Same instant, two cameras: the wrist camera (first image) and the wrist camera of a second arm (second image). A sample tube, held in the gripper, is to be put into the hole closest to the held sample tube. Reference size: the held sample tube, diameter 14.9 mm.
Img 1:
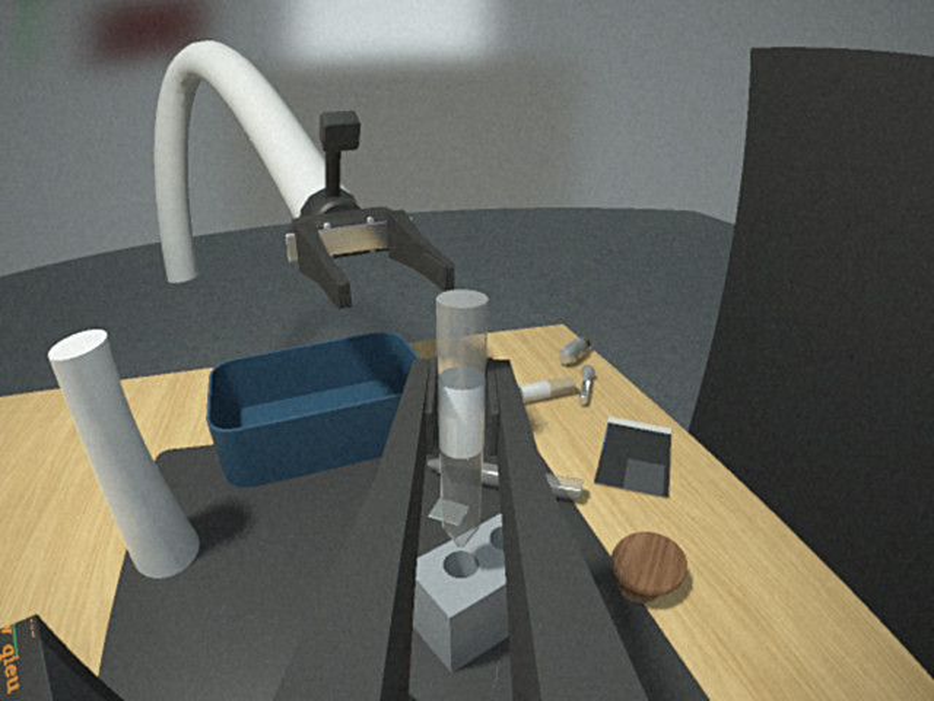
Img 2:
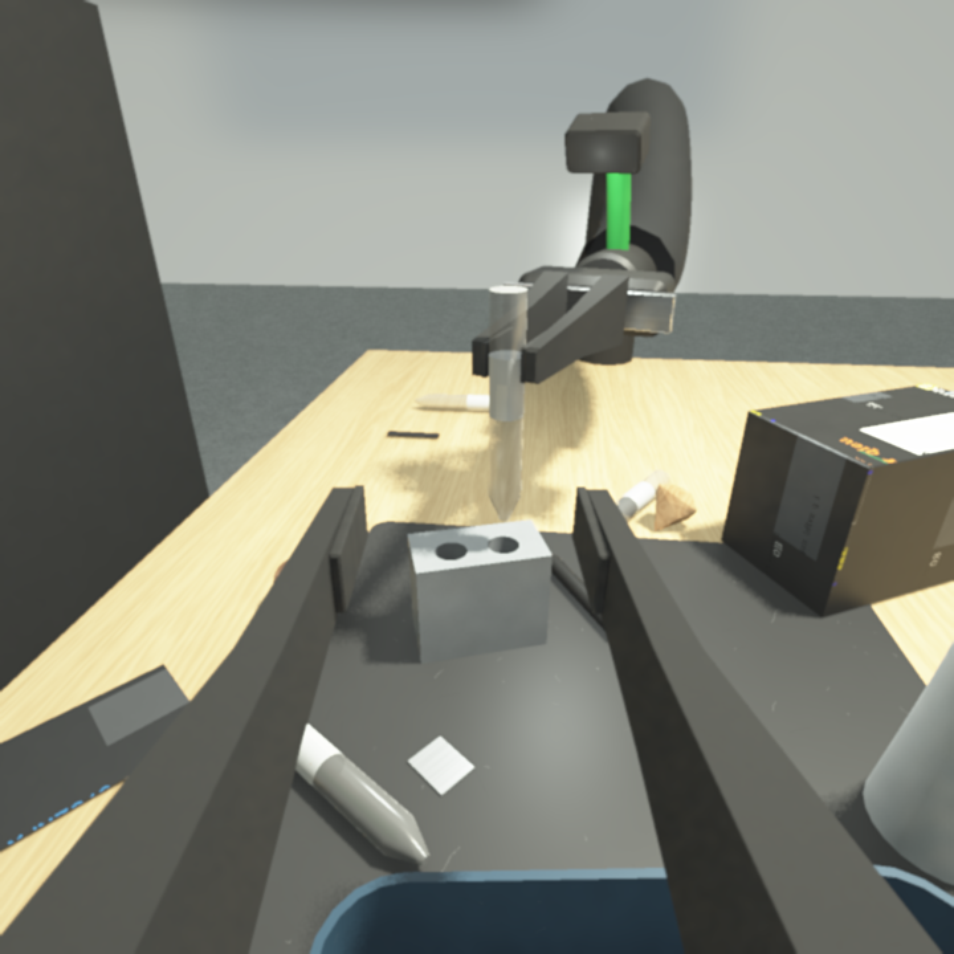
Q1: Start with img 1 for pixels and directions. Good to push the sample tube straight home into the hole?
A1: Yes. It's lined up and straight, so push it straight in.
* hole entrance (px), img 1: (460, 564)
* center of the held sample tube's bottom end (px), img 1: (460, 544)
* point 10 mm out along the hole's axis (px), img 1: (461, 549)
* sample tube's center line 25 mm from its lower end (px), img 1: (461, 501)
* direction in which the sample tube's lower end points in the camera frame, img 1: [-0.01, 0.89, 0.45]
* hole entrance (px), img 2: (503, 544)
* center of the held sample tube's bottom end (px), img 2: (504, 519)
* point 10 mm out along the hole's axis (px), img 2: (503, 526)
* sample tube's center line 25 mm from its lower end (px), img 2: (505, 471)
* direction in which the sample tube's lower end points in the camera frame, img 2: [0.00, 0.89, 0.45]
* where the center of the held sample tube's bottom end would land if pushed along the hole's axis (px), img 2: (503, 544)
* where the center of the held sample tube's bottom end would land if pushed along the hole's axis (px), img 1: (460, 564)
